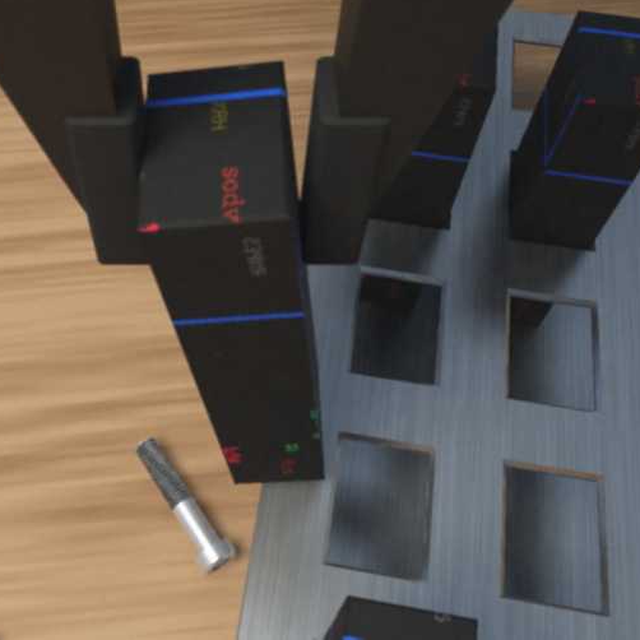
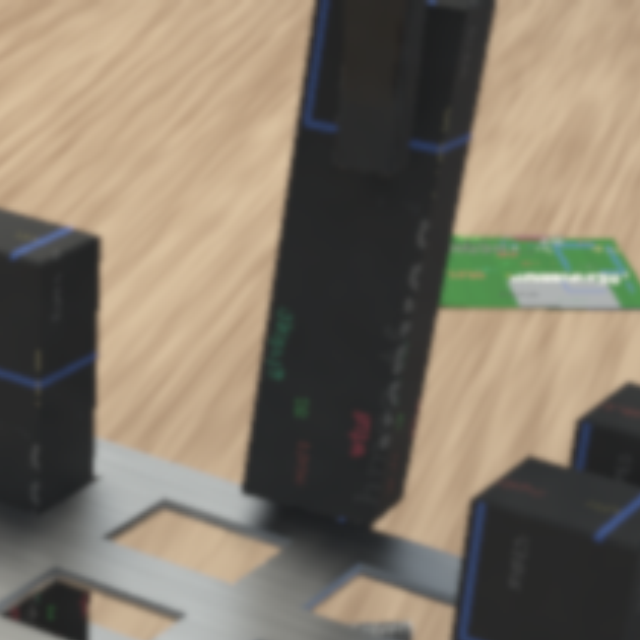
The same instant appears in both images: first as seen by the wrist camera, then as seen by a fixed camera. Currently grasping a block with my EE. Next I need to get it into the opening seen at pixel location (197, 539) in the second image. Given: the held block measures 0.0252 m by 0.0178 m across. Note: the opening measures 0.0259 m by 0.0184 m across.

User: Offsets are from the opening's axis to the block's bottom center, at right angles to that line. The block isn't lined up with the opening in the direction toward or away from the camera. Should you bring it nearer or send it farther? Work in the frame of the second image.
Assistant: Nearer
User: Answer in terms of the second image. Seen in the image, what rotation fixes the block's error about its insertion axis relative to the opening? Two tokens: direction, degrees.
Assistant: clockwise 10
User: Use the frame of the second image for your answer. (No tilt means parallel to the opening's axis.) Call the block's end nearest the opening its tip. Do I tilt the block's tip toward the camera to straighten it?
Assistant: No.
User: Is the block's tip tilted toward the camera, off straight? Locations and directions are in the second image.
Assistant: Yes.
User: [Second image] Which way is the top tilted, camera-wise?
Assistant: Away from the camera.
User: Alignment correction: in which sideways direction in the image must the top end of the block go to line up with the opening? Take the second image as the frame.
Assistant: Left
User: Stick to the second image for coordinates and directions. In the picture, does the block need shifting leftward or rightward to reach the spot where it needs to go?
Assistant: It needs shifting leftward.
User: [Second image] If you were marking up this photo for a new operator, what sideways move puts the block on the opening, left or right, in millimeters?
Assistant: Left, 21.6 mm
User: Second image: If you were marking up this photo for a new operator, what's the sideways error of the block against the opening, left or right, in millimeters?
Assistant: Right, 21.6 mm
